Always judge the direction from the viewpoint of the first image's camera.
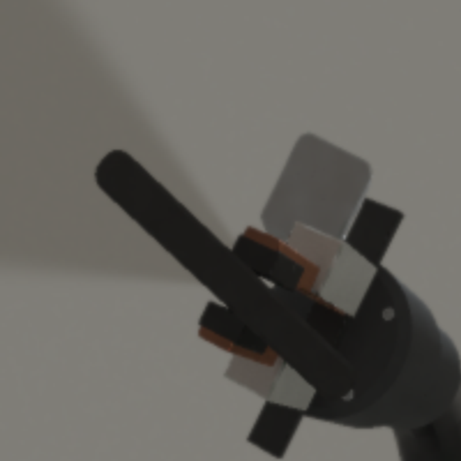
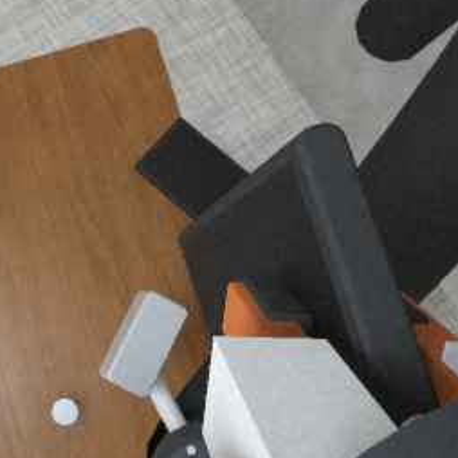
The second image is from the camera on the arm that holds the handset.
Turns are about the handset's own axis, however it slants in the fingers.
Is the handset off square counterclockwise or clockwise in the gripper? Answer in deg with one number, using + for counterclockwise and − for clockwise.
-16.6

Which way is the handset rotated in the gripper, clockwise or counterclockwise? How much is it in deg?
clockwise, 16.6°
